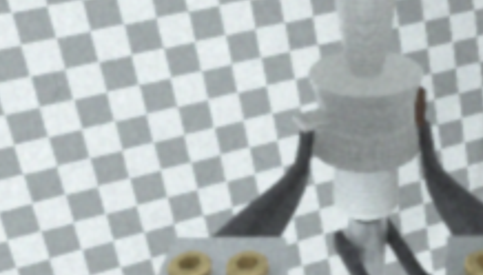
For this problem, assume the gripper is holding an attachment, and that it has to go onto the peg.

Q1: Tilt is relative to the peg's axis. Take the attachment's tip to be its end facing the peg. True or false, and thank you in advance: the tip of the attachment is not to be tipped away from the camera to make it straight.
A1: False

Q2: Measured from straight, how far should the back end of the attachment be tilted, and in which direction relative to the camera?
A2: 4°, toward the camera

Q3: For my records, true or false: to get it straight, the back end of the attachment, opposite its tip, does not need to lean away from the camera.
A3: True
